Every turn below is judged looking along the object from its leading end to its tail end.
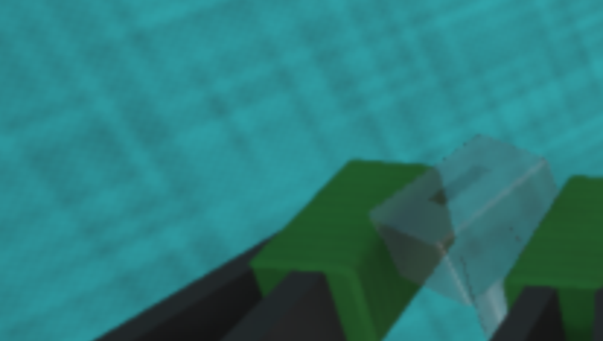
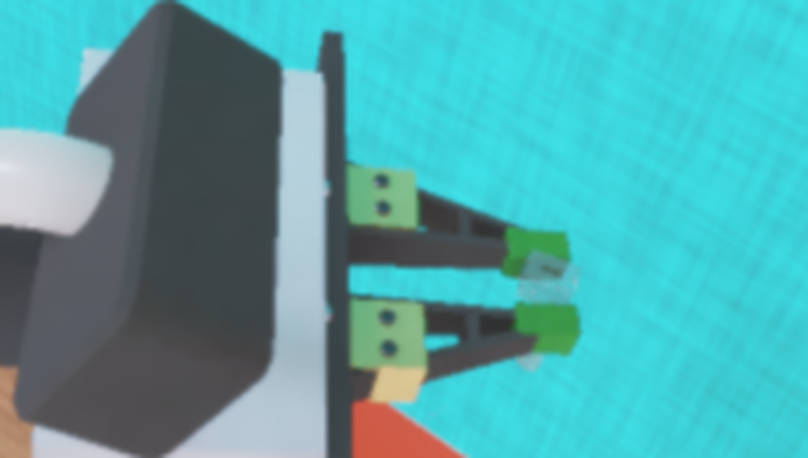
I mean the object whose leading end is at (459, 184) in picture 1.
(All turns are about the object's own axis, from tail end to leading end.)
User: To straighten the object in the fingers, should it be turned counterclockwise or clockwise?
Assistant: Counterclockwise
